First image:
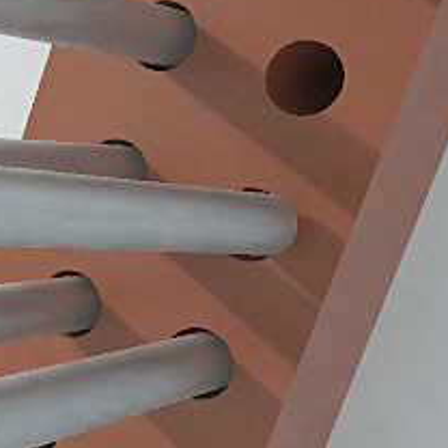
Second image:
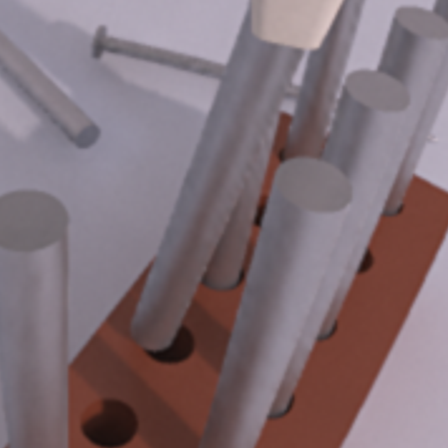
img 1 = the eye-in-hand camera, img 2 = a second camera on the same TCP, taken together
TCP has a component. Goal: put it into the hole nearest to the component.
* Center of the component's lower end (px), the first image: (267, 224)
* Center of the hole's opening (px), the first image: (249, 224)
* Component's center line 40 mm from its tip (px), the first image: (16, 207)
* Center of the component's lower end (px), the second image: (151, 331)
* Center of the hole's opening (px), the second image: (168, 341)
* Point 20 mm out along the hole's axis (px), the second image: (185, 244)
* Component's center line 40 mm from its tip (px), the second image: (238, 123)
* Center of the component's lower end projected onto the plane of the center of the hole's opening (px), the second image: (150, 338)
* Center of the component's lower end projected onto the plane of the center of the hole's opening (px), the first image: (273, 224)

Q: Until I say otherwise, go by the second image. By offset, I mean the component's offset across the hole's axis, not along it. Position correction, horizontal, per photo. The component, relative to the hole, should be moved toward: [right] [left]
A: Right

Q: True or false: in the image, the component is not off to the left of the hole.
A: False

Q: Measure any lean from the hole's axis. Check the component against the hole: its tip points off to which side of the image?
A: Left

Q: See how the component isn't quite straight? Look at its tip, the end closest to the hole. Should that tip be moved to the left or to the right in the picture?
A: Right

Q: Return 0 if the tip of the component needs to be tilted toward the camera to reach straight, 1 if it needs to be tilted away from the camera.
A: 0

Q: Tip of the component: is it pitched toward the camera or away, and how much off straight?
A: Away, 3°

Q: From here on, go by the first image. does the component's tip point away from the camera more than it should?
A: no

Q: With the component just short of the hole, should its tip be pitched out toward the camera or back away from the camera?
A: Back away from the camera
